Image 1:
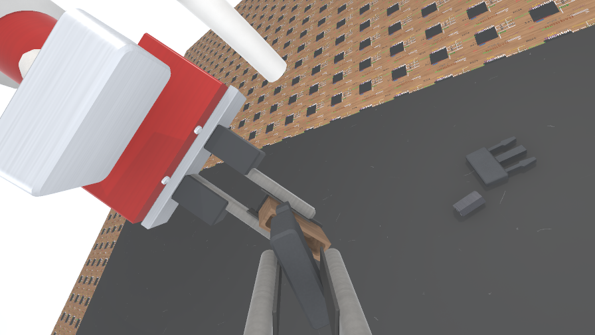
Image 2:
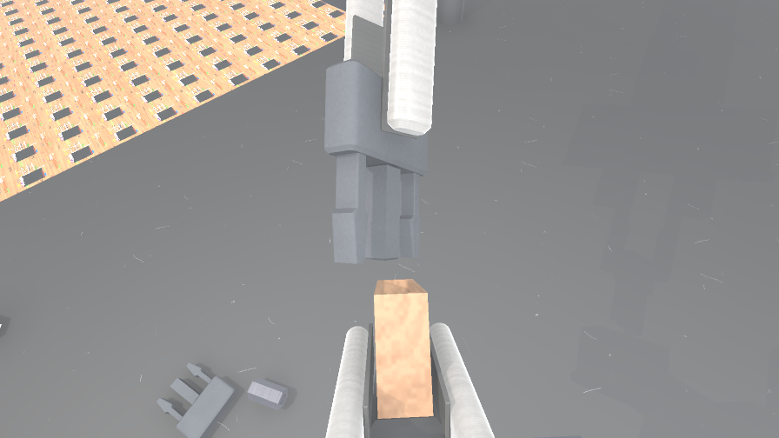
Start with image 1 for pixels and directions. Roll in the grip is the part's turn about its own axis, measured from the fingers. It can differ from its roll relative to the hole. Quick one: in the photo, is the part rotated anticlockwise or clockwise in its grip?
It's rotated anticlockwise in its grip.
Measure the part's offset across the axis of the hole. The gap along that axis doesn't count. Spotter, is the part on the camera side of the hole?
Yes
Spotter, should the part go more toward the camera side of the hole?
No
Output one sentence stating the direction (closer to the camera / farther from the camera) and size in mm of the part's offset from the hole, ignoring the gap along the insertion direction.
The part is 6 mm closer to the camera.
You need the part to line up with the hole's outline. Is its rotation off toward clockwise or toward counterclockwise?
It's off toward clockwise.
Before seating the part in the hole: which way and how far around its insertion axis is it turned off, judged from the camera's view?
clockwise 32.3°
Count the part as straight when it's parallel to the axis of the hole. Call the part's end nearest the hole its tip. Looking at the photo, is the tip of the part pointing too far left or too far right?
It's pointing too far right.
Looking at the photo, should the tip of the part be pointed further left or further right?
It should be pointed further left.
